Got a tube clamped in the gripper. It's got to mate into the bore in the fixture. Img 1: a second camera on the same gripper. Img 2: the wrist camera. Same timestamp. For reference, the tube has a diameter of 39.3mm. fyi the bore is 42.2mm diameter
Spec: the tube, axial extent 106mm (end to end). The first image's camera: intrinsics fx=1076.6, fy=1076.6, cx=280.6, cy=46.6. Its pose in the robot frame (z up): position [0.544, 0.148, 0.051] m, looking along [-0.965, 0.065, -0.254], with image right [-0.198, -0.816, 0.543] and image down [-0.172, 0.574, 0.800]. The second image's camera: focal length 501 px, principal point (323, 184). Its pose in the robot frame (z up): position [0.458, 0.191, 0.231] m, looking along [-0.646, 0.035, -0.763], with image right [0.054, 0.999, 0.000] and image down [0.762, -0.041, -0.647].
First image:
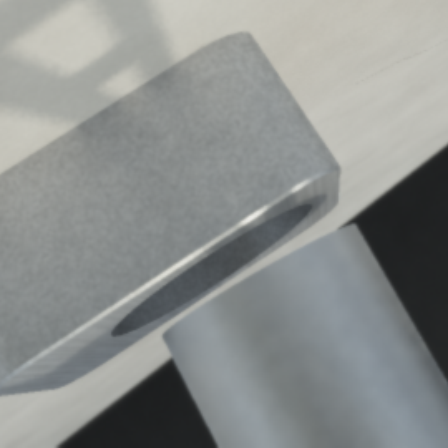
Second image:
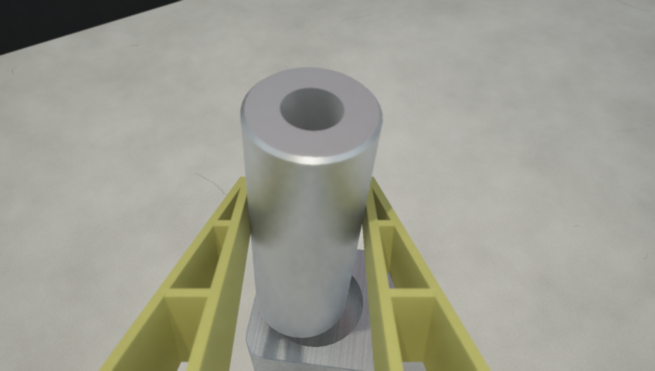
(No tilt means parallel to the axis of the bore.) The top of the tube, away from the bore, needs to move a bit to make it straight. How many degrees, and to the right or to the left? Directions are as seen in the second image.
3.5° to the left
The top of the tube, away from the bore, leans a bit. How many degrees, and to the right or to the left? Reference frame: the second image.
3.5° to the right
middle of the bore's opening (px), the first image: (214, 270)
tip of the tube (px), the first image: (260, 280)
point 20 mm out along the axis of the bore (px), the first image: (274, 368)
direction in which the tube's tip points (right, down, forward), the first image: [-0.49, -0.83, 0.25]
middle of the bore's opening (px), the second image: (315, 300)
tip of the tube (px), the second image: (301, 294)
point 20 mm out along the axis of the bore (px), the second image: (315, 278)
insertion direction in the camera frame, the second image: [0.00, 0.65, 0.76]
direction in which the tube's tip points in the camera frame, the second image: [-0.06, 0.65, 0.76]
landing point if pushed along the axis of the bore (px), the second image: (302, 300)
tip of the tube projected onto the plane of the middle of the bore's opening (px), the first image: (241, 251)
